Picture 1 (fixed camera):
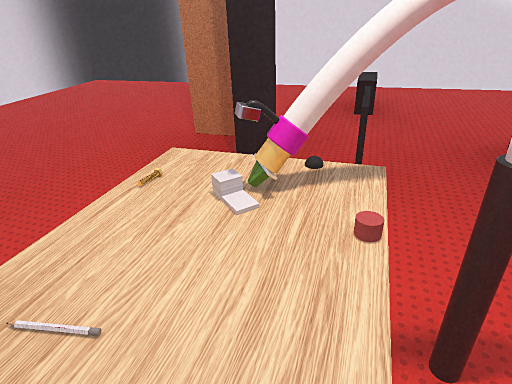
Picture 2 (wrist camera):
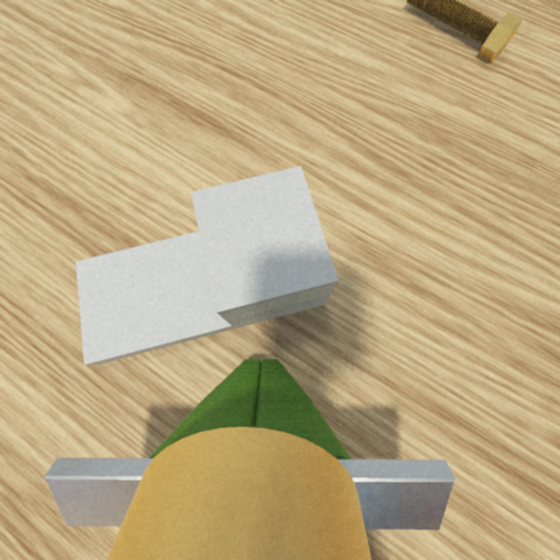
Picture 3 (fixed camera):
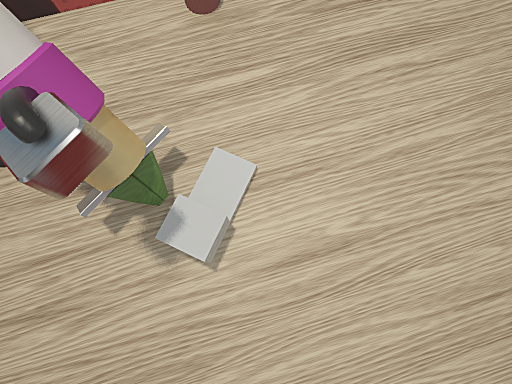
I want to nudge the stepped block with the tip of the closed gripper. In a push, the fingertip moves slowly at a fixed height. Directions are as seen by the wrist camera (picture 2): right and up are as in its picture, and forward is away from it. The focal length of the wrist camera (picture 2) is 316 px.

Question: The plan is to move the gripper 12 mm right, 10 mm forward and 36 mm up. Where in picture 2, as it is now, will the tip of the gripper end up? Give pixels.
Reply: (291, 286)

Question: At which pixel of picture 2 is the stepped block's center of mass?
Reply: (235, 265)

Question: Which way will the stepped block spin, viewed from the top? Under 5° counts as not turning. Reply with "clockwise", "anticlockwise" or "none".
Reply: anticlockwise
